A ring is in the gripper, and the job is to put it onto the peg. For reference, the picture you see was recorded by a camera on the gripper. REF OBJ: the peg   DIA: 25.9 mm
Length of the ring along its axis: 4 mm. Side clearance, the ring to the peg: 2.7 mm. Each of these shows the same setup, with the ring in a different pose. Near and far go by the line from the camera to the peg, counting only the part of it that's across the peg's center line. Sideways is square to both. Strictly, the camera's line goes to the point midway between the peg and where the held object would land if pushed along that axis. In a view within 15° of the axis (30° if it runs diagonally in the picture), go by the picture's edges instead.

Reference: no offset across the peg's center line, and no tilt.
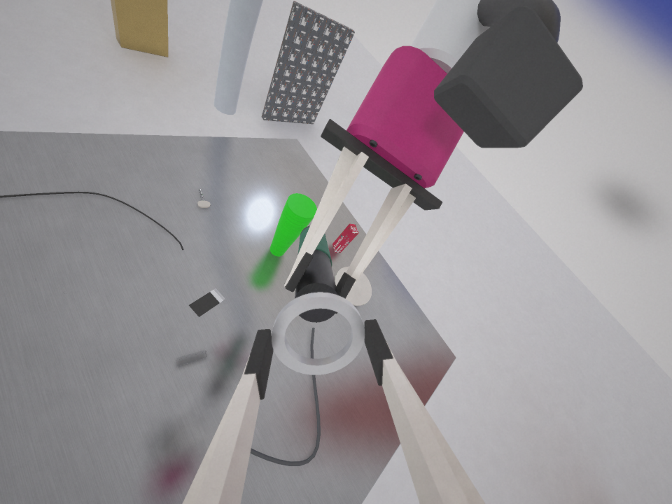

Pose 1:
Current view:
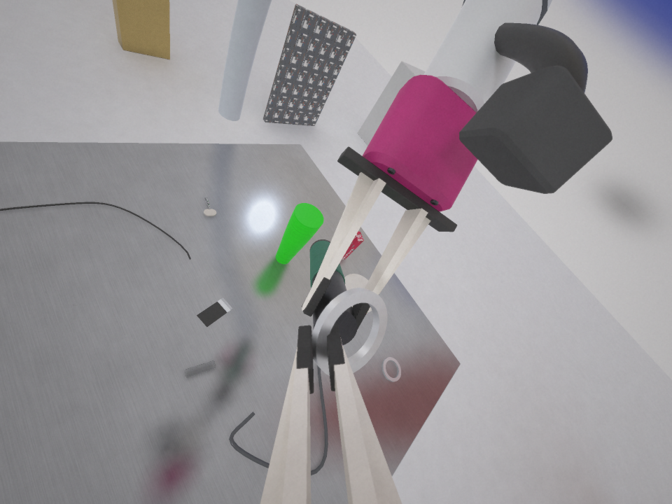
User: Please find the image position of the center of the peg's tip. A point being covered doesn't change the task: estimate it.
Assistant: (335, 328)
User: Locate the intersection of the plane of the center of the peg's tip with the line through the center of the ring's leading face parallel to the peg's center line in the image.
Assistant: (343, 305)

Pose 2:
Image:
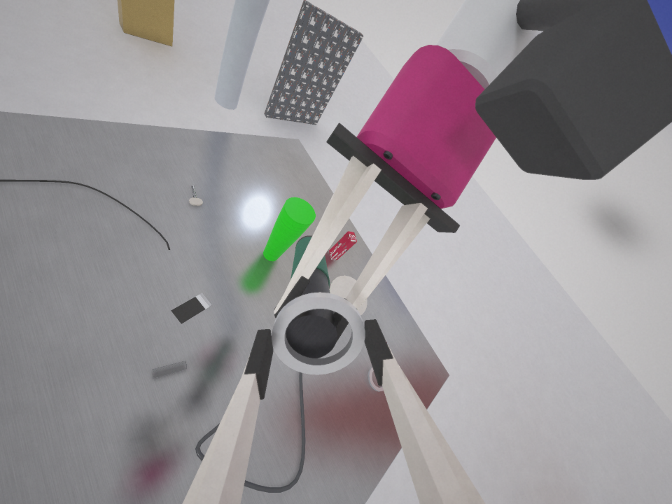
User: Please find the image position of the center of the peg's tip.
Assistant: (310, 338)
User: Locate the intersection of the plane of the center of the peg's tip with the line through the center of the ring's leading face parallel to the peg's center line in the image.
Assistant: (318, 329)

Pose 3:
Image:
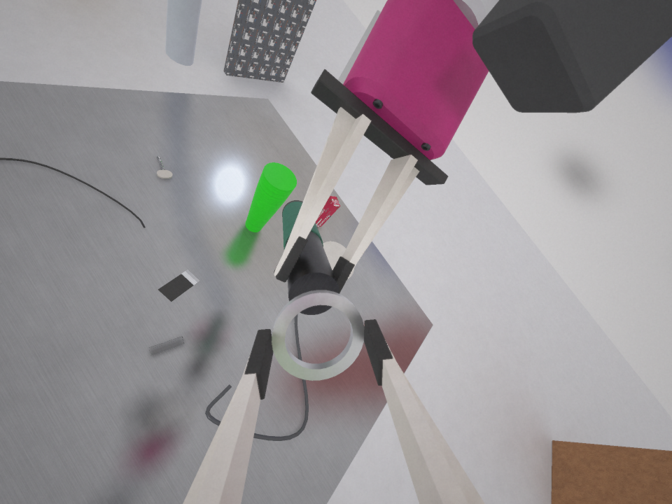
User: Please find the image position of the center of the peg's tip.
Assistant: (314, 294)
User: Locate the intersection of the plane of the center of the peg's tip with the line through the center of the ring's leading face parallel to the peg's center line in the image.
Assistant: (314, 313)

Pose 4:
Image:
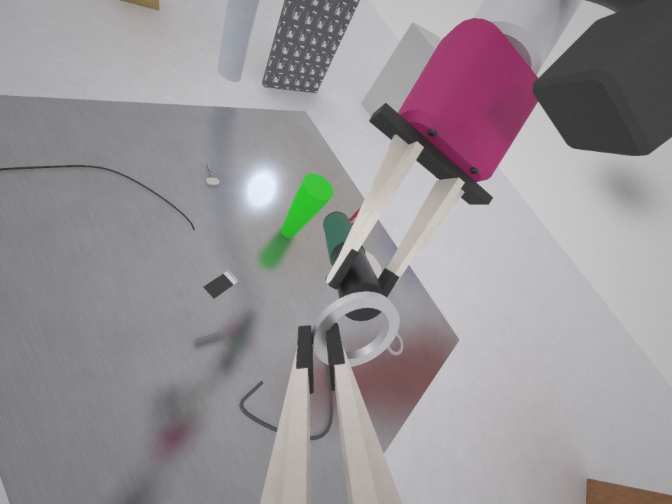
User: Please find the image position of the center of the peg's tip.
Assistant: (363, 302)
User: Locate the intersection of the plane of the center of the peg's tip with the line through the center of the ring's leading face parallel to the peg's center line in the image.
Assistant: (348, 303)

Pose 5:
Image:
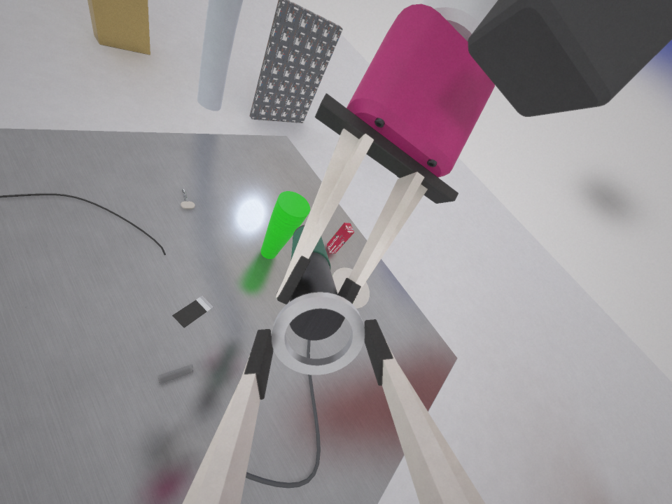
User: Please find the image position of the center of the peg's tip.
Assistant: (316, 317)
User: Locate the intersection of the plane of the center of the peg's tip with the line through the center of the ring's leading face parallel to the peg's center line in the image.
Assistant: (318, 329)

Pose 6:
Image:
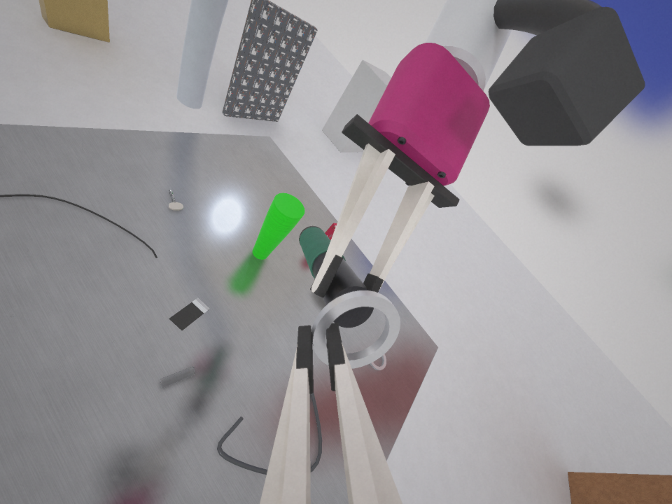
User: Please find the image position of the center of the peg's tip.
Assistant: (352, 307)
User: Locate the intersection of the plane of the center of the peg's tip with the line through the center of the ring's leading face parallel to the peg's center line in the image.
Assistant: (345, 309)

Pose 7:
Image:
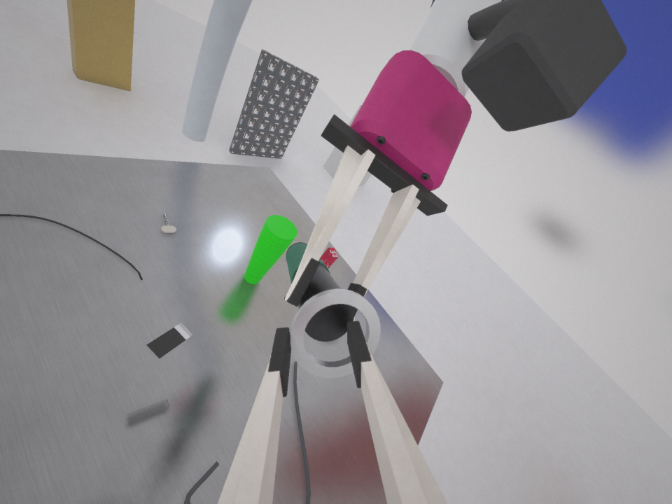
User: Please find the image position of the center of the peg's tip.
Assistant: (328, 316)
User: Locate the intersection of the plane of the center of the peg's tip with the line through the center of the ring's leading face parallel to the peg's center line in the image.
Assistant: (333, 328)
